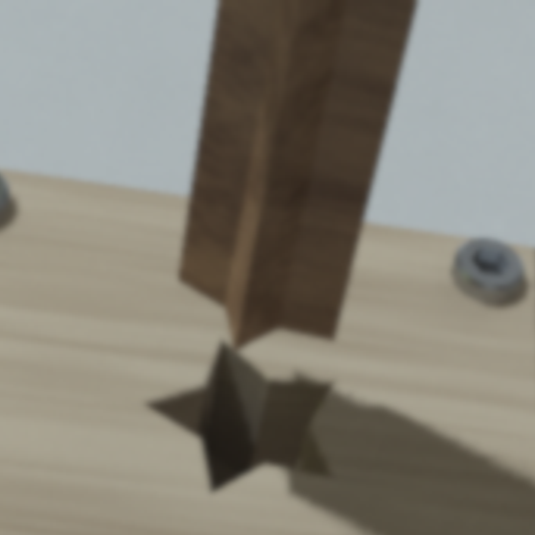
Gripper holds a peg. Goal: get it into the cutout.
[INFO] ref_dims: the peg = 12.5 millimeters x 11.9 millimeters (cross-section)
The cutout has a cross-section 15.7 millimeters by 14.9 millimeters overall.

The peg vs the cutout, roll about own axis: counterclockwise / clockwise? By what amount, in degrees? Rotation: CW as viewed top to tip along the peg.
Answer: 0°
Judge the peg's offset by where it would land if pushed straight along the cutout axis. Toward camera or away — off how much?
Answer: 2.0 mm away from the camera.
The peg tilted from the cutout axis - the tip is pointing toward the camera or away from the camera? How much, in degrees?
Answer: 0°
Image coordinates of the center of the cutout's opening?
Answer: [250, 417]
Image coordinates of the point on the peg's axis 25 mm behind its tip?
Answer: [318, 22]
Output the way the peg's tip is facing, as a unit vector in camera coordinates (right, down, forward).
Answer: [-0.18, 0.50, 0.85]
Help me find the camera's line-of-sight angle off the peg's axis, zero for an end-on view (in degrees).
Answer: 44°
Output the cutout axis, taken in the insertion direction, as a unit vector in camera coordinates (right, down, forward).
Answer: [-0.18, 0.50, 0.85]
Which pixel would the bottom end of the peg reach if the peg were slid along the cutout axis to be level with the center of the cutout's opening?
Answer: [244, 396]
